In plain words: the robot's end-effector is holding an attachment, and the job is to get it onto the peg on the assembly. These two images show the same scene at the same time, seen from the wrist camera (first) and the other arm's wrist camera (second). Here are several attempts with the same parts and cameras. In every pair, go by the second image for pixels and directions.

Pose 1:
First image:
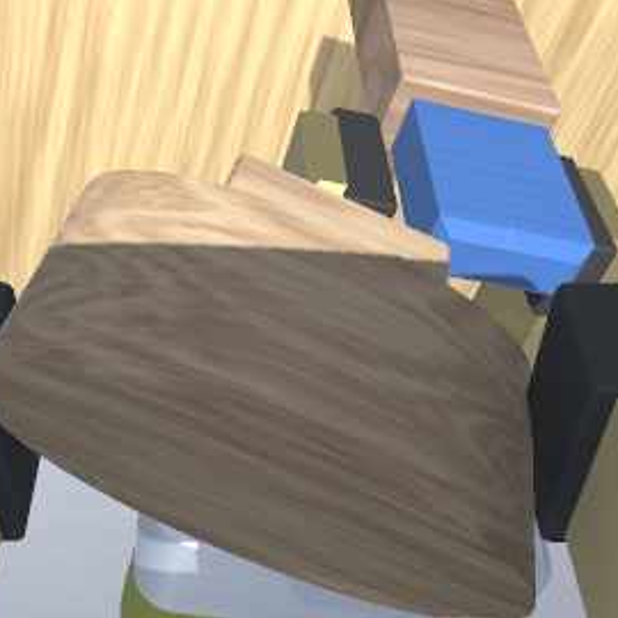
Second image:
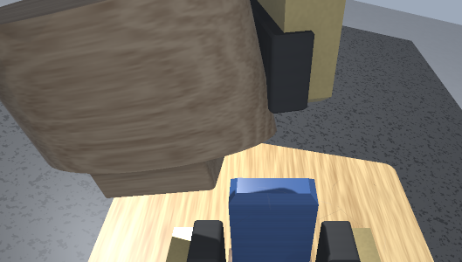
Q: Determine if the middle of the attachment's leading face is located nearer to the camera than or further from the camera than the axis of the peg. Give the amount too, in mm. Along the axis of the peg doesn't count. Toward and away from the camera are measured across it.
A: further, 4 mm
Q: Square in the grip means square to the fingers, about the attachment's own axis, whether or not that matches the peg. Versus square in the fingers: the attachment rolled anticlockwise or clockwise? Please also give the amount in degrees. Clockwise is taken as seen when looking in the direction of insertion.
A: clockwise, 21°
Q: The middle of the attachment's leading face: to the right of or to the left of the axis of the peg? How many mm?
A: left, 26 mm
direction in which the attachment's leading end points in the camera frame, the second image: [0.22, 0.70, 0.68]

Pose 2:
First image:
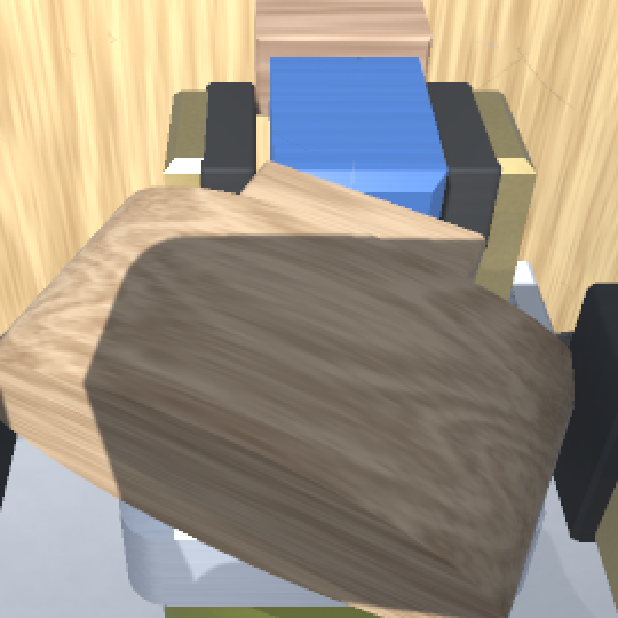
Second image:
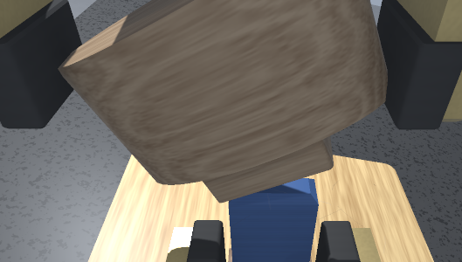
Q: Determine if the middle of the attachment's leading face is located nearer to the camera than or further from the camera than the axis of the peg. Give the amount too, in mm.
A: 0 mm
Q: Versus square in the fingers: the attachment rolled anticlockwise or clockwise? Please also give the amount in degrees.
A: clockwise, 4°
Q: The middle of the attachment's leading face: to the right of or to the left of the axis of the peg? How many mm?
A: 0 mm
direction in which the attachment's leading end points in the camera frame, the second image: [0.44, 0.64, 0.63]

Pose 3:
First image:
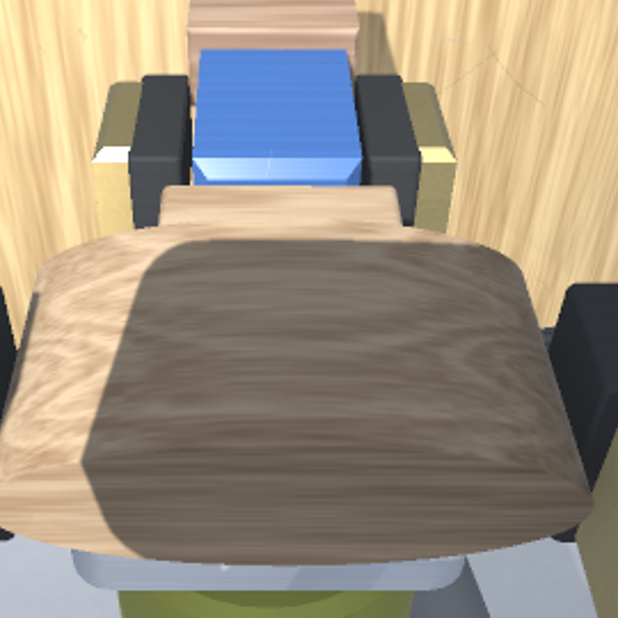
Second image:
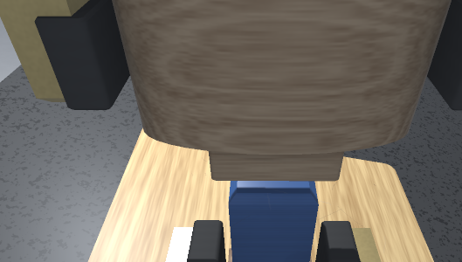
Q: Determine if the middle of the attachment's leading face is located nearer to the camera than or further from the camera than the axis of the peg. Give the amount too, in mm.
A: 0 mm
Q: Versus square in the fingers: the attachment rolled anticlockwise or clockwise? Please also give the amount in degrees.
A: 0°
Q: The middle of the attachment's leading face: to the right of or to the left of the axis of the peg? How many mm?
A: 0 mm
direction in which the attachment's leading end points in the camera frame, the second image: [0.00, 0.72, 0.69]

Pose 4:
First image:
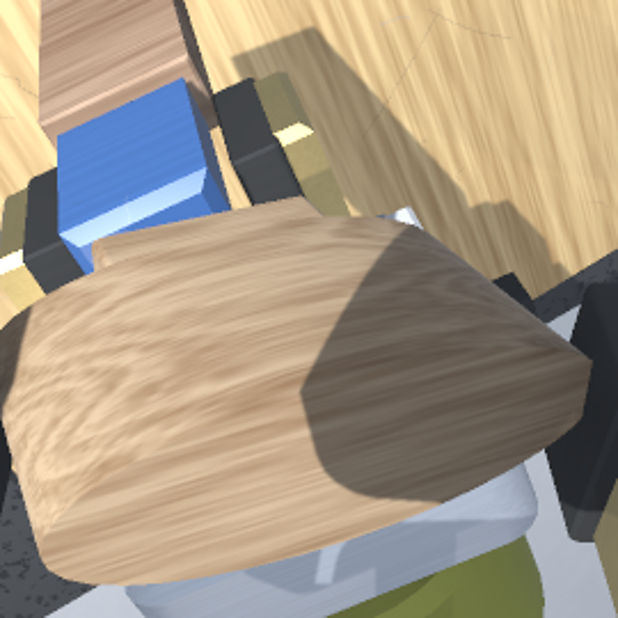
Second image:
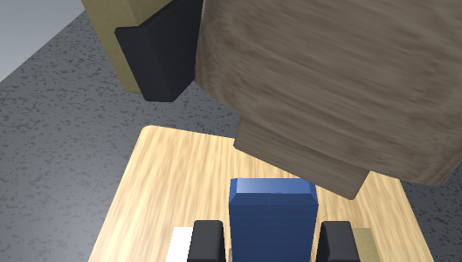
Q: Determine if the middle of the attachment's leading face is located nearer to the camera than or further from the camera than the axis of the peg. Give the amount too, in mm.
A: nearer, 1 mm
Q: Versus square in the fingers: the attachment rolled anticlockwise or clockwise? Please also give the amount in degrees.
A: anticlockwise, 3°
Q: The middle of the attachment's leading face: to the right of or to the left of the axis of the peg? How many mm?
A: right, 6 mm
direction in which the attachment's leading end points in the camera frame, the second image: [-0.24, 0.72, 0.65]

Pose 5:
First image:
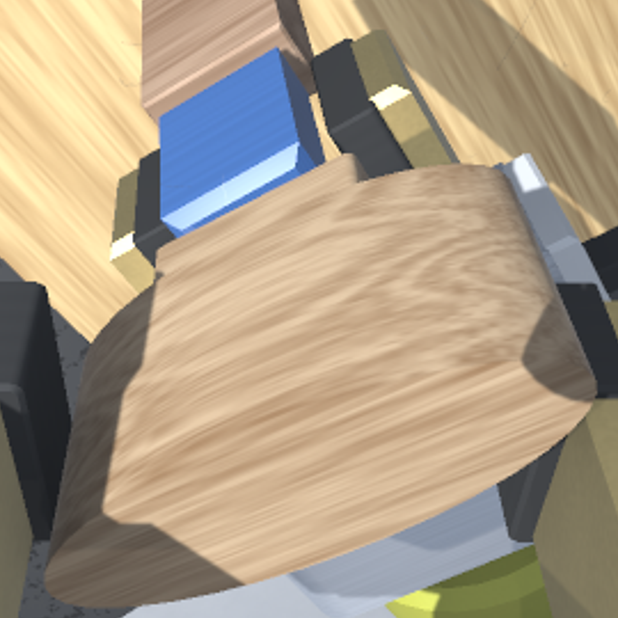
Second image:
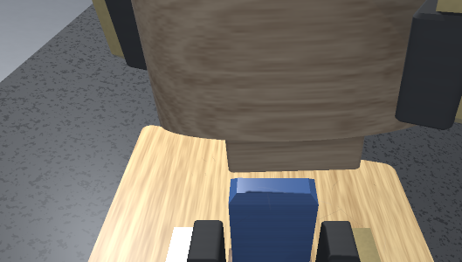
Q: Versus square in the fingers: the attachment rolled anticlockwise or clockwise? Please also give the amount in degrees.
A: anticlockwise, 31°
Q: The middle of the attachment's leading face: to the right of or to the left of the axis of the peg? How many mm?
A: right, 4 mm
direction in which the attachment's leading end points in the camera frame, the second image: [0.05, 0.76, 0.65]

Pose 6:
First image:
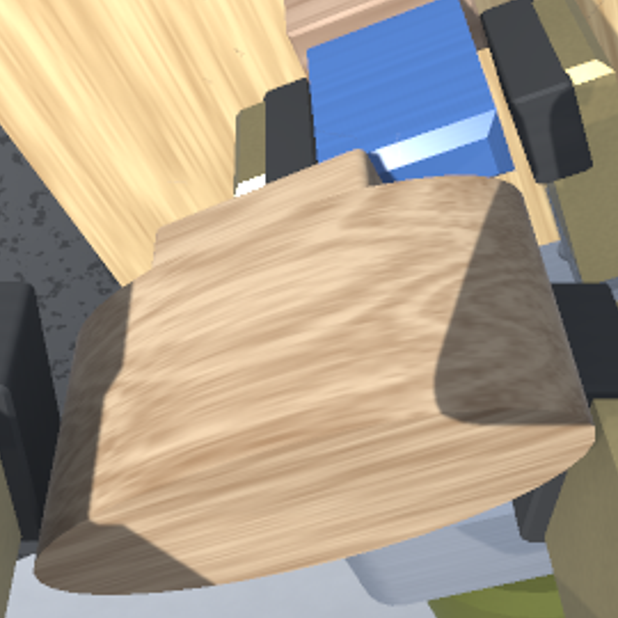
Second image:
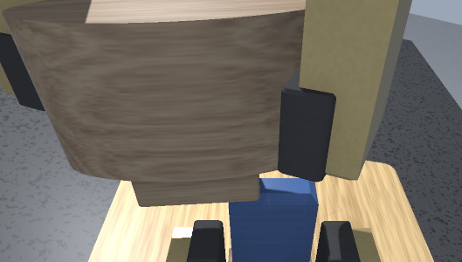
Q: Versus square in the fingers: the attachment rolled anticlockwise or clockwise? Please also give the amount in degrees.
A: anticlockwise, 28°
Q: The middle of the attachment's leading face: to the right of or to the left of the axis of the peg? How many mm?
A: left, 18 mm
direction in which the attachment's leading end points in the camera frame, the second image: [0.02, 0.73, 0.69]
